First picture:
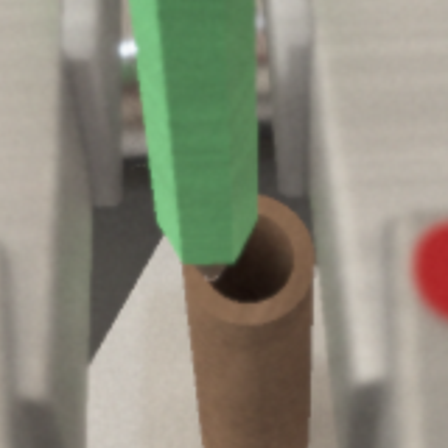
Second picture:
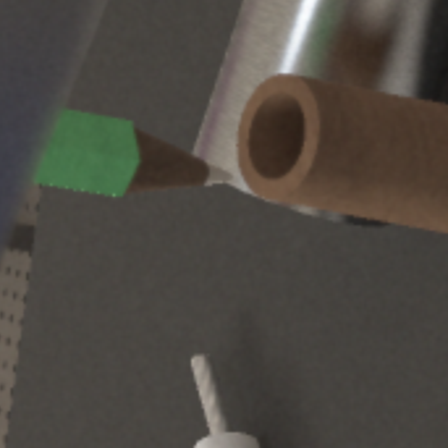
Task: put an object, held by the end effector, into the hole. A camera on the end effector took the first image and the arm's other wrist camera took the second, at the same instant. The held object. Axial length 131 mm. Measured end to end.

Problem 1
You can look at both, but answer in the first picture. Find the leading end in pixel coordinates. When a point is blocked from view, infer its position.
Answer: (211, 276)
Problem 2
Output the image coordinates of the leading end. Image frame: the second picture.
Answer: (229, 177)
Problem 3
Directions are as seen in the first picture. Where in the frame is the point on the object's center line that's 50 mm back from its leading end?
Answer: (195, 49)
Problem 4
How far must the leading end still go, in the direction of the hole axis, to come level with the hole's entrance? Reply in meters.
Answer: 0.007 m
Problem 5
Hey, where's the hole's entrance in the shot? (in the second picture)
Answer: (275, 135)
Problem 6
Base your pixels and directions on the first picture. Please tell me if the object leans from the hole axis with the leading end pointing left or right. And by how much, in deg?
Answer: 0°
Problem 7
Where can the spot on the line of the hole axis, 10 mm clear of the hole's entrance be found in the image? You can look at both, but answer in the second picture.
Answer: (199, 121)
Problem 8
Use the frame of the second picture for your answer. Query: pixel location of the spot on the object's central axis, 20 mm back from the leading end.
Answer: (76, 151)
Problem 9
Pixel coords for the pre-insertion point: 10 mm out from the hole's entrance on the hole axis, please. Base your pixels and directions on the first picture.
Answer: (245, 216)
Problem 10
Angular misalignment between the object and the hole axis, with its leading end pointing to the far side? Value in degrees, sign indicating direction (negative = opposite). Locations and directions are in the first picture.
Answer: 3
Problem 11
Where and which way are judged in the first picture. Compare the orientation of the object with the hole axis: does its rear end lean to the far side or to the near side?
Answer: Near side
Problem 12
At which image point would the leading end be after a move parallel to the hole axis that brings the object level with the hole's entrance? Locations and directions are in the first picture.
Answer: (213, 303)
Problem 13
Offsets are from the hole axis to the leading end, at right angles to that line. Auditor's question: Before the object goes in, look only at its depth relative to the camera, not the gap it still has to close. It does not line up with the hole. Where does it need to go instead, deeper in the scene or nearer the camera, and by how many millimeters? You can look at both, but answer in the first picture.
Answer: Deeper in the scene, 5 mm
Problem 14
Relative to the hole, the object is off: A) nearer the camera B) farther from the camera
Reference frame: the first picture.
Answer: A
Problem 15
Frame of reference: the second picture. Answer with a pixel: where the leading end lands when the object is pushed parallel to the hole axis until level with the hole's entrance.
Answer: (282, 187)
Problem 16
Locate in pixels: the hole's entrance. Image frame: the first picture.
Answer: (247, 257)
